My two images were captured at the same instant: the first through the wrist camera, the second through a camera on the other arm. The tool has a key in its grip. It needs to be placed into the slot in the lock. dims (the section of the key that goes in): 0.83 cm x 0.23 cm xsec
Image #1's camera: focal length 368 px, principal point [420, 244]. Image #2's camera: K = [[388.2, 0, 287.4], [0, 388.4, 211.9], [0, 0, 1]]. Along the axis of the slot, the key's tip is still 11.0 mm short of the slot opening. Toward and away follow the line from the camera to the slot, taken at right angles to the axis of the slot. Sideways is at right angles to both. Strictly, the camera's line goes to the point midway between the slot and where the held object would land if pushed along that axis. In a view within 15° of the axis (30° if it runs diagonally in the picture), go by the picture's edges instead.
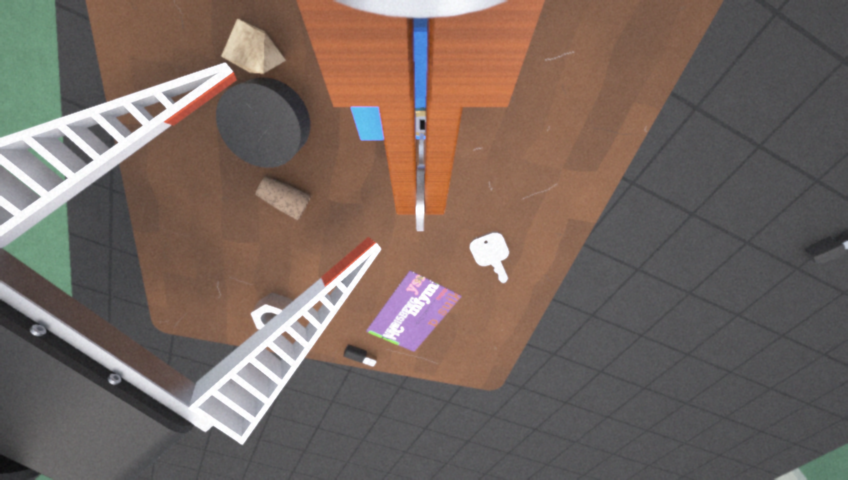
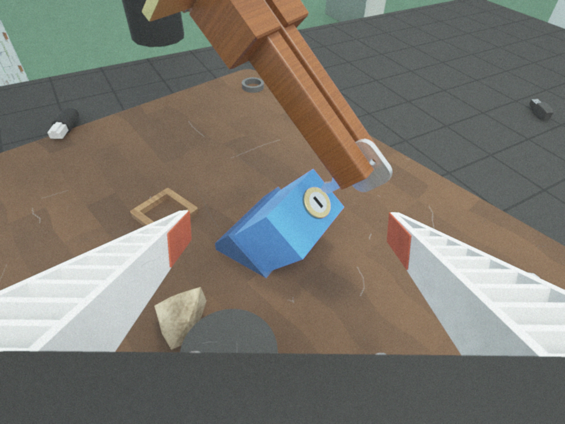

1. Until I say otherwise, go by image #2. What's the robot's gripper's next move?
Shift the key 6.0 mm toward the bottom of the picture and 1.7 mm away from the viewer. Then slide it straight in.
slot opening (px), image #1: [422, 124]
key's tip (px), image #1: [421, 134]
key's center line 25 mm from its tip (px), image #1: [420, 176]
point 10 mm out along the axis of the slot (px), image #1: [422, 140]
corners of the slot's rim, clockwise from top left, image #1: [419, 119], [424, 119], [425, 129], [419, 129]
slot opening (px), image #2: [318, 202]
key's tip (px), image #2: [322, 189]
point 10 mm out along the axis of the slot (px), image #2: [327, 197]
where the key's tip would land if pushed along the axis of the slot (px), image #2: [312, 195]
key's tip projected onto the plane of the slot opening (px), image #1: [421, 117]
